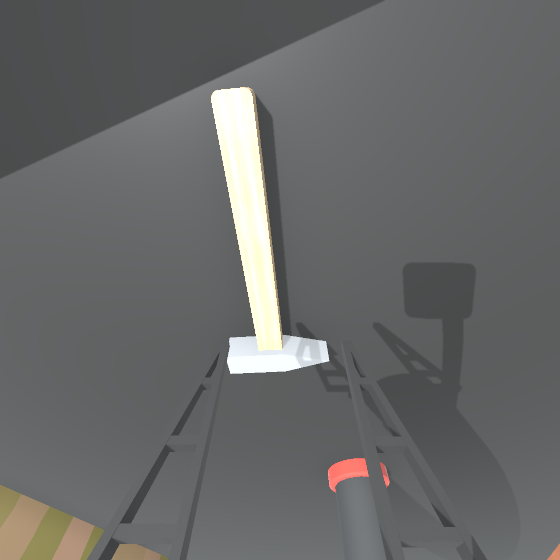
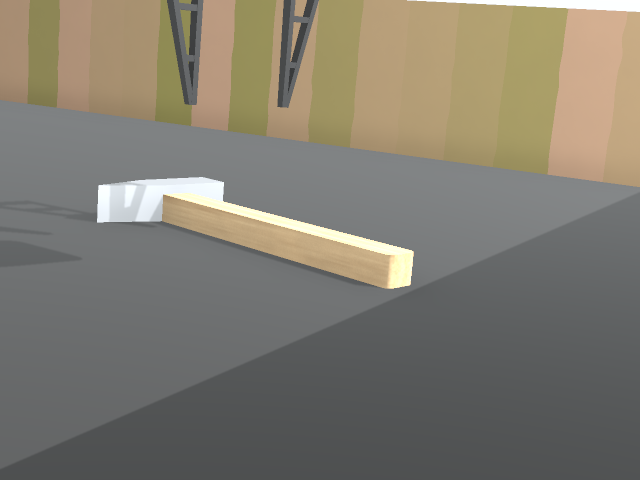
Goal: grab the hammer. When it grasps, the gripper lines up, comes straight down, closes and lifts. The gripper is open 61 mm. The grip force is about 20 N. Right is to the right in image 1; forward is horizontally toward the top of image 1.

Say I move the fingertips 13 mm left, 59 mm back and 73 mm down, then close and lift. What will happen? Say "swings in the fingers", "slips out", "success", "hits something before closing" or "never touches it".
success

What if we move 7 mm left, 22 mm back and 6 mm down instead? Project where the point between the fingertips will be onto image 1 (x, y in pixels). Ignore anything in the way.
(273, 360)

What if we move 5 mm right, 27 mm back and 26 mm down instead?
(291, 341)

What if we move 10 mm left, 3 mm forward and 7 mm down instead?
(266, 329)
